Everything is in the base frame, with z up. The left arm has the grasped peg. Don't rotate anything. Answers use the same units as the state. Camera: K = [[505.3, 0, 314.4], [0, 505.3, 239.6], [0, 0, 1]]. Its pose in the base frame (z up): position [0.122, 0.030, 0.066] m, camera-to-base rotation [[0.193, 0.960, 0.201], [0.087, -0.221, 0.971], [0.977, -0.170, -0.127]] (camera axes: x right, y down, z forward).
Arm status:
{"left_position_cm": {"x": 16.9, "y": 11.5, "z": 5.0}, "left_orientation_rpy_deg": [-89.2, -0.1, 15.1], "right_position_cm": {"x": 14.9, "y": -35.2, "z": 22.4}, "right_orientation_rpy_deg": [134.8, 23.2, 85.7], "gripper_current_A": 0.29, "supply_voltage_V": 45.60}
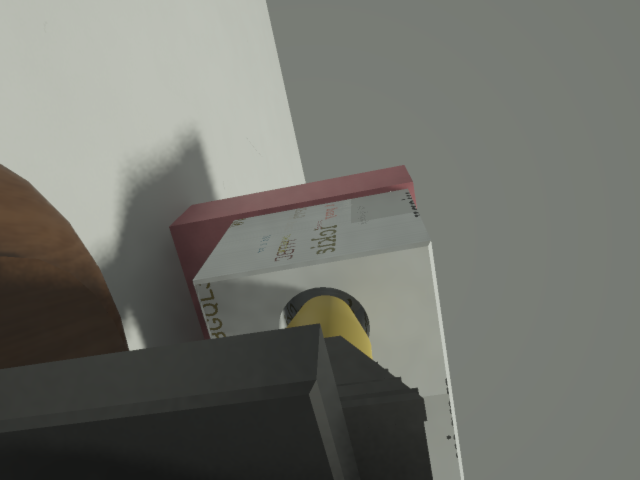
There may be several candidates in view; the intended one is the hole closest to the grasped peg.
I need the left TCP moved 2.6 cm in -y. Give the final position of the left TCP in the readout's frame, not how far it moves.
{"x": 16.9, "y": 8.9, "z": 5.0}
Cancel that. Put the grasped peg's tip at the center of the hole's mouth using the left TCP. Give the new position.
{"x": 17.3, "y": 11.8, "z": 4.9}
